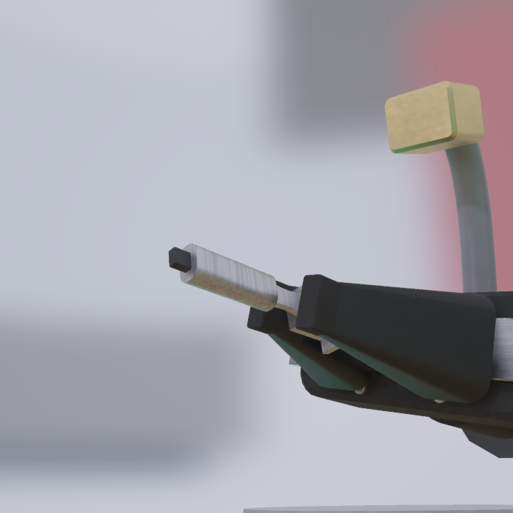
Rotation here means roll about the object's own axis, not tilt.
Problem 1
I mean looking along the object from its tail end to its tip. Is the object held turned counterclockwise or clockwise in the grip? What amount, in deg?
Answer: 24.7° clockwise
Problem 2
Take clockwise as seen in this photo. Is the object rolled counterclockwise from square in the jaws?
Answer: yes
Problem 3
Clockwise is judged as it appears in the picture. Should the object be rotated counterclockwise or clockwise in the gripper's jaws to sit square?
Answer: clockwise
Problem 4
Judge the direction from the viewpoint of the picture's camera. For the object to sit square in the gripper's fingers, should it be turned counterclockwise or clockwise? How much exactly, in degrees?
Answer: 24.7° clockwise
